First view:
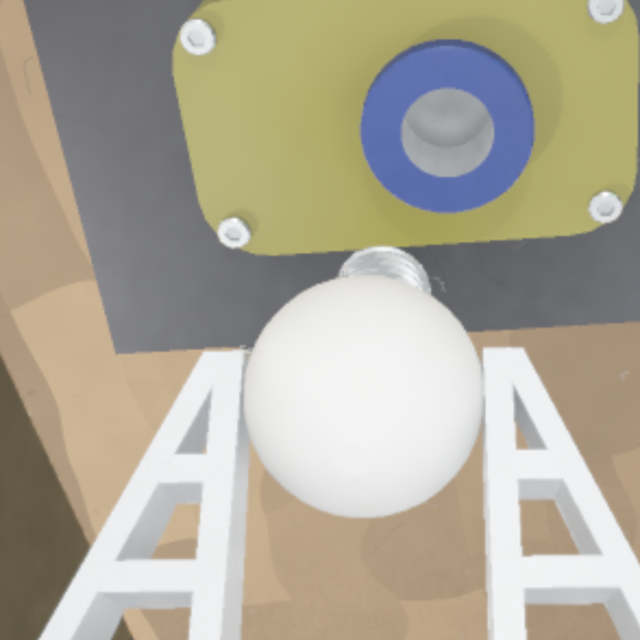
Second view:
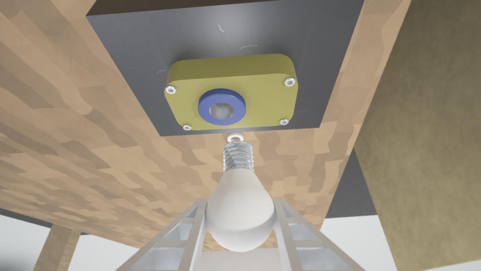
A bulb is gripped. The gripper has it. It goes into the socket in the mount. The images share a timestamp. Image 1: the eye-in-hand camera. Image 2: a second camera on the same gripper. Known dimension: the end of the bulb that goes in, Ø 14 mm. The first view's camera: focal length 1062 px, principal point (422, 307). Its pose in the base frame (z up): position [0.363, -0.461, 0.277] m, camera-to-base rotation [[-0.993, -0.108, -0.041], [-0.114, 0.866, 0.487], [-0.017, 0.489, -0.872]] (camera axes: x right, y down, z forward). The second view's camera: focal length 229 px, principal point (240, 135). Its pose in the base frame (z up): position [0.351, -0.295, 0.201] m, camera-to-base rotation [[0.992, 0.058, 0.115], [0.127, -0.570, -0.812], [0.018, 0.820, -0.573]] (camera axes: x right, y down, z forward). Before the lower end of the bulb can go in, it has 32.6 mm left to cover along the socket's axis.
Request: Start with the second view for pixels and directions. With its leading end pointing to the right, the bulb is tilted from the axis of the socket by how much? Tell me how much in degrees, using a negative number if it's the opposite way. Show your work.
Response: Leading end at (237, 147)
30 mm back along its center line: (240, 211)
If it were straight, that would be at (238, 209)
The difference has a component of 1.9 px to the right
At about 2.43 px/mm, that's 1.9 / 2.43 = 0.8 mm
Its tail end leans asin(0.8 / 30) = 2° that way, so its leading end points to the left
Answer: -2
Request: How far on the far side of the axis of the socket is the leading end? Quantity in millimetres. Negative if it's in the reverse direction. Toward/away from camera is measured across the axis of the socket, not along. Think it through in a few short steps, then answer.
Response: The second view: leading end at (237, 147), socket at (222, 111)
The first view: leading end at (383, 288), socket at (447, 133)
Let g be the gap along the axis, d the offset away from the second view's camera, and s the offset to the right in the second view
s ≈ 8.7 mm
In the second view it looks 16.6 mm out along the axis: 0.76 g + 0.65 d - 0.03 s = 16.6
In the first view it looks 21.8 mm out along the axis: 0.34 g - 0.94 d - 0.05 s = 21.8
Solving: g = 32.4 mm, d = -11.9 mm
Answer: -11.9
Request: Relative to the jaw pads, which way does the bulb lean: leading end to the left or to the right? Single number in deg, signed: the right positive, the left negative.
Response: -2
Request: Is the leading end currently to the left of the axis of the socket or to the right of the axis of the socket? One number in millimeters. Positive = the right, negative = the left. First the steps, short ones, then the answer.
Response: Leading end at (237, 147), socket at (222, 111)
Gap along the axis ≈ 32.6 mm
Pushed straight in, it lands at (237, 97)
Its miss has a component of 15.0 px to the right
Scale that way ≈ 1.72 px/mm
Offset = 15.0 / 1.72 = 8.7 mm
Answer: 8.7
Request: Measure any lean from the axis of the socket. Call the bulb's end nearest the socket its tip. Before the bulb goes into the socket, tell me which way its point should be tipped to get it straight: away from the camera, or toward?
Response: Away
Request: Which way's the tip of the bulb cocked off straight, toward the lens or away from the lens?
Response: Toward
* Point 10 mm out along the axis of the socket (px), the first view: (447, 155)
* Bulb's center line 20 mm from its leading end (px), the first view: (372, 352)
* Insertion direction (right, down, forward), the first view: [0.02, -0.49, 0.87]
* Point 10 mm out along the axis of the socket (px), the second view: (221, 124)
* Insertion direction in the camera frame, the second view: [-0.02, -0.82, 0.57]
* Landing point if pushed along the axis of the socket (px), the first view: (393, 198)
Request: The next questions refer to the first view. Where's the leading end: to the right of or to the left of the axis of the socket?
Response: Left
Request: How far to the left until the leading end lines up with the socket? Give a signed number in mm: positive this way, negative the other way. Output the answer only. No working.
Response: -8.6
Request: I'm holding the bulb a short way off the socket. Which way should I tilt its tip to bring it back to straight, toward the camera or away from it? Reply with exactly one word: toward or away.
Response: toward
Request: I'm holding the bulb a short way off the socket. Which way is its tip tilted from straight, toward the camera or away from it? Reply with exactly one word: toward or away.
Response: away
